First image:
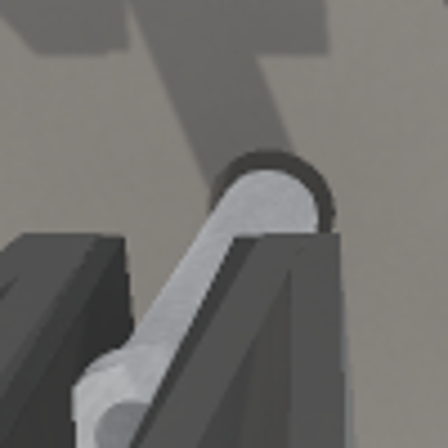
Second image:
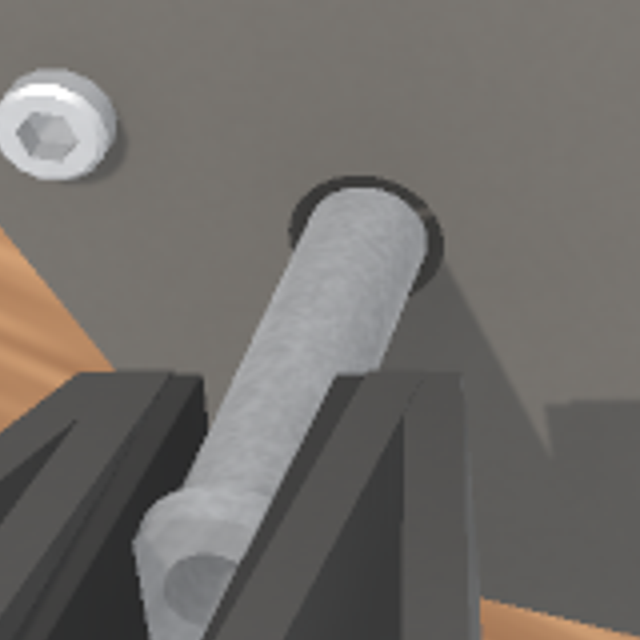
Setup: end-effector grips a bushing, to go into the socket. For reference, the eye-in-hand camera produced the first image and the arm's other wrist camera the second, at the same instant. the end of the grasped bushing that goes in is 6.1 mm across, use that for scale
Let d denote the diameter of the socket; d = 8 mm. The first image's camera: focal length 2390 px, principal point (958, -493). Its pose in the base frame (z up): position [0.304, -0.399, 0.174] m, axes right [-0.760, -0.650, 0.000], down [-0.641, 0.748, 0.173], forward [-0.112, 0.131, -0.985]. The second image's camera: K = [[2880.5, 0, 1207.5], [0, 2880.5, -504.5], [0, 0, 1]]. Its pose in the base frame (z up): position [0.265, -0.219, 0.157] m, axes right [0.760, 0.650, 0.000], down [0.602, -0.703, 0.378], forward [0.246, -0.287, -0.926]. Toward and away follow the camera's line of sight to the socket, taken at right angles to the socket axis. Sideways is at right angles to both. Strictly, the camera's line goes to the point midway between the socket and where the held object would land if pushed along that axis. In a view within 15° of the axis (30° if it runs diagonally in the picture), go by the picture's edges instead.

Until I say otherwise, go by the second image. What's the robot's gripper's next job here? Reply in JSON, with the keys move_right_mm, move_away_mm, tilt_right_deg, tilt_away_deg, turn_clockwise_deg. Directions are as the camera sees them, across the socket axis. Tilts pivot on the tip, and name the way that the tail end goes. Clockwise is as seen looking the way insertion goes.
{"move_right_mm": 0.0, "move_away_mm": 0.4, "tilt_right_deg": 0, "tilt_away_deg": 0, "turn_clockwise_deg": 0}
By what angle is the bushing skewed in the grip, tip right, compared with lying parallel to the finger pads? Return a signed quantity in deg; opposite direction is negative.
0
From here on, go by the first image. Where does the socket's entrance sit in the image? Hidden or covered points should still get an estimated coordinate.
(271, 209)
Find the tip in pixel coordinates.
(269, 215)
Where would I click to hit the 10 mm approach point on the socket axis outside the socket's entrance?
(223, 287)
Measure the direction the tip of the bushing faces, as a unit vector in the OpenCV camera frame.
[0.00, -0.17, 0.99]
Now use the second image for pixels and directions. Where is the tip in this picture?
(367, 236)
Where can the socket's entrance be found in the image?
(366, 239)
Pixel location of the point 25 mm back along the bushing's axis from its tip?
(212, 588)
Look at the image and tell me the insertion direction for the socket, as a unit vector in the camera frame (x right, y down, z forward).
[0.00, -0.38, 0.93]
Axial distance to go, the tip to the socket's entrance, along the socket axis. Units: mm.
0.2 mm
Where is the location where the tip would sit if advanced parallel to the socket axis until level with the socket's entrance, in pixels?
(368, 234)
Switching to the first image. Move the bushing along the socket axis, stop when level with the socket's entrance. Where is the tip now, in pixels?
(269, 214)
